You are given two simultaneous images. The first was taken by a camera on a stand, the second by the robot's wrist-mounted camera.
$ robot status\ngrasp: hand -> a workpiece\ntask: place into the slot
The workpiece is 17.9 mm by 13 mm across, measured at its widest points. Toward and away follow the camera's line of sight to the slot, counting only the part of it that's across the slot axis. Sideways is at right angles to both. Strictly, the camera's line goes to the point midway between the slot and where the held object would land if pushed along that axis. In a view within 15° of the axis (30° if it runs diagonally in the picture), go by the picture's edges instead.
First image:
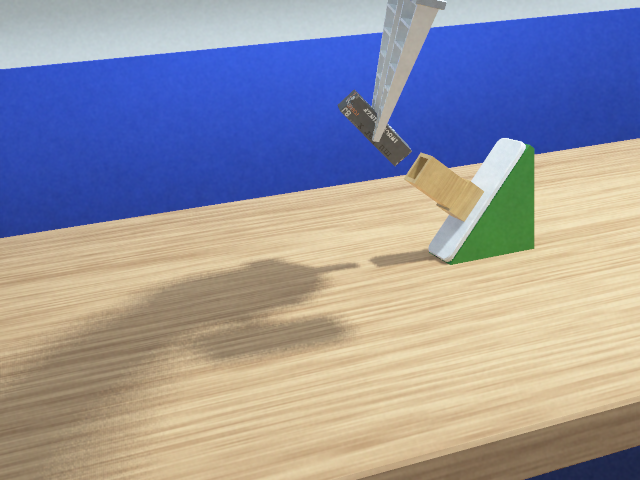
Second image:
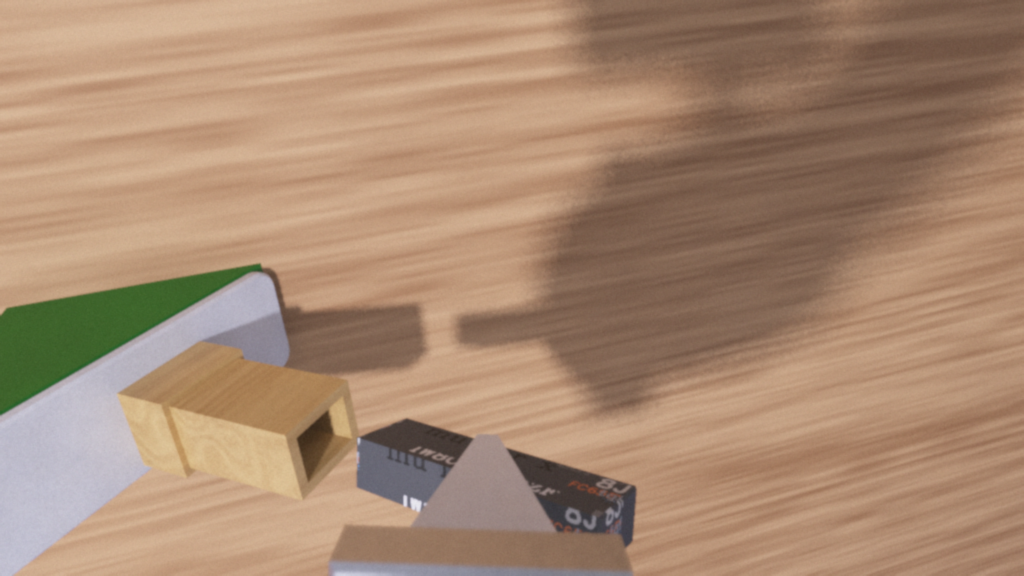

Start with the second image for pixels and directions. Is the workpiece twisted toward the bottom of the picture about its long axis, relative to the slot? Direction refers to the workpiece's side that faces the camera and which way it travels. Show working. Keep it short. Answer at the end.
Across its tip, its midline runs from [380, 472] to [381, 428]
Matched to the slot, that would run from [385, 469] to [376, 431]
So it's rolled about 18° toward the top of the picture
Final answer: No

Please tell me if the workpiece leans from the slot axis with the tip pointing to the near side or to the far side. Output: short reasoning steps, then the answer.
If it were straight, the workpiece would be seen about 59° from end-on
It's seen about 51° from end-on
Its rear end leans 59 - 51 = 8° to the near side, so its tip points to the far side
Final answer: Far side

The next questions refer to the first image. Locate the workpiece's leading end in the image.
[401, 156]

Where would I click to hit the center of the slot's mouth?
[417, 167]

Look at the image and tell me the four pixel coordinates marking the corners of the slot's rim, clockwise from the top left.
[420, 156], [428, 159], [414, 179], [407, 176]

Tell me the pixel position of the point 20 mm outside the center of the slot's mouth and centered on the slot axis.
[399, 154]

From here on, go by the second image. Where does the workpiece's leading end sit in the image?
[380, 451]

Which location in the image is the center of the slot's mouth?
[325, 438]

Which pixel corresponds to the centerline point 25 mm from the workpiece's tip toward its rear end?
[458, 477]

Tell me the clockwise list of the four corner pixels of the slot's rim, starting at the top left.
[296, 438], [342, 396], [352, 438], [308, 482]

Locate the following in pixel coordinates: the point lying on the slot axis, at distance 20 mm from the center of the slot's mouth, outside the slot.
[388, 453]

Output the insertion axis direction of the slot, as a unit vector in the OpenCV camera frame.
[-0.91, -0.11, 0.40]

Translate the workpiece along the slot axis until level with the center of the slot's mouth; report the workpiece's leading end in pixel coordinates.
[325, 437]

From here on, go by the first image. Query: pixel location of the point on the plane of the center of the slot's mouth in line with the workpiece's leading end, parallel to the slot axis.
[417, 167]

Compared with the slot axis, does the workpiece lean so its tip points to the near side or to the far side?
Far side
